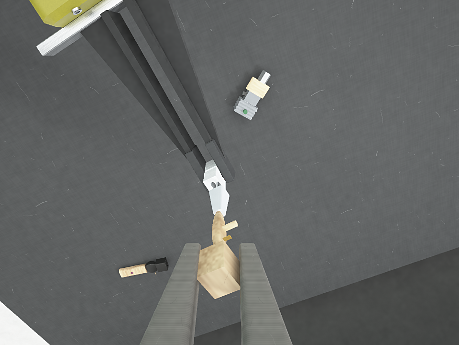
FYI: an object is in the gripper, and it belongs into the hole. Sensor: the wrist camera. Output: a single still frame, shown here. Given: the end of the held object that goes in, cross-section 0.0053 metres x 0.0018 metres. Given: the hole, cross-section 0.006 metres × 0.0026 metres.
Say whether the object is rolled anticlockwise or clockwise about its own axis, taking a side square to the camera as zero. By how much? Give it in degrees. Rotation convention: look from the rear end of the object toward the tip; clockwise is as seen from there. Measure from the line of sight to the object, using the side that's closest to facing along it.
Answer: Can't tell exactly from this view: somewhere between 6 degrees anticlockwise and 36 degrees anticlockwise. I'd look again from closer, or from another side.

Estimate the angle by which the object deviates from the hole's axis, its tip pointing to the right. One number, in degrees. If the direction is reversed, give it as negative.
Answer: -2

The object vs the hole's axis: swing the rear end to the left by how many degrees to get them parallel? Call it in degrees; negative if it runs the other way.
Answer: +2

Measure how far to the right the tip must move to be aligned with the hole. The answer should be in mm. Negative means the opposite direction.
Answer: -3

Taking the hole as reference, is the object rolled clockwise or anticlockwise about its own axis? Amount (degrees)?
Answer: Hard to tell from this view: somewhere between 24 degrees clockwise and 7 degrees anticlockwise. I'd look again from closer, or from another side.

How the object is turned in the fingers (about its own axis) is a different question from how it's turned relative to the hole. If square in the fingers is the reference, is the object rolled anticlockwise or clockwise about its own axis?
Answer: Anticlockwise

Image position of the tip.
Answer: [219, 184]

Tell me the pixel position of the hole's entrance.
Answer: [214, 186]

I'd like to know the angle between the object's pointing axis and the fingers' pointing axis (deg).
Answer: 2 degrees

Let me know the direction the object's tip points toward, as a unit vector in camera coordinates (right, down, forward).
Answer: [-0.03, -0.51, 0.86]

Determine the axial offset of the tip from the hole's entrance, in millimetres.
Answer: 1 mm

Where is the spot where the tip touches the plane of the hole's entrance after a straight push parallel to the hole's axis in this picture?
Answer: [219, 184]
